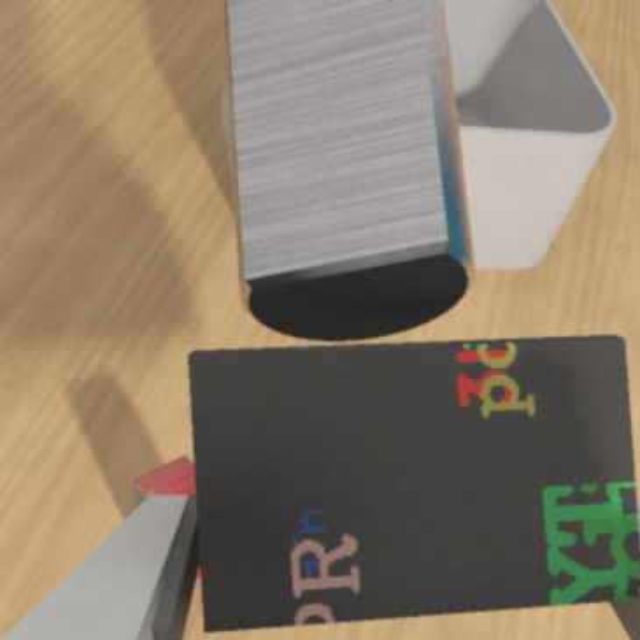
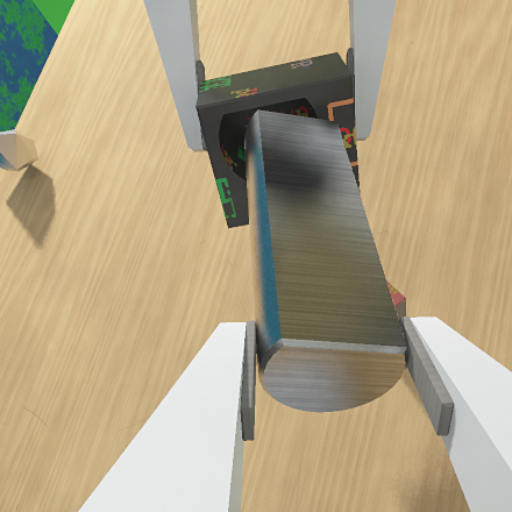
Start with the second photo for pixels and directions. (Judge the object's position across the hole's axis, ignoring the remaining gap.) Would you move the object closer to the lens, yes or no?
No
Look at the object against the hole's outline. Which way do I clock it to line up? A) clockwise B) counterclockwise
B
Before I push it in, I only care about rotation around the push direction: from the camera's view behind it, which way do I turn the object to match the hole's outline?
Counterclockwise
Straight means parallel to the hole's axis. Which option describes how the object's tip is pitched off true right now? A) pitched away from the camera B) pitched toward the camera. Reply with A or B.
B
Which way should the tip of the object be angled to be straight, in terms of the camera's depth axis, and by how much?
Away from the camera, 9°
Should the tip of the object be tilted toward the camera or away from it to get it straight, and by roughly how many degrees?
Away from the camera, 9°
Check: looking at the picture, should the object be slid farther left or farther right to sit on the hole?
Farther left
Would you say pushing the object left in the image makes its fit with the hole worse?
No
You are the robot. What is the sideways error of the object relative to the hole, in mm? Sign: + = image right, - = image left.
+8 mm
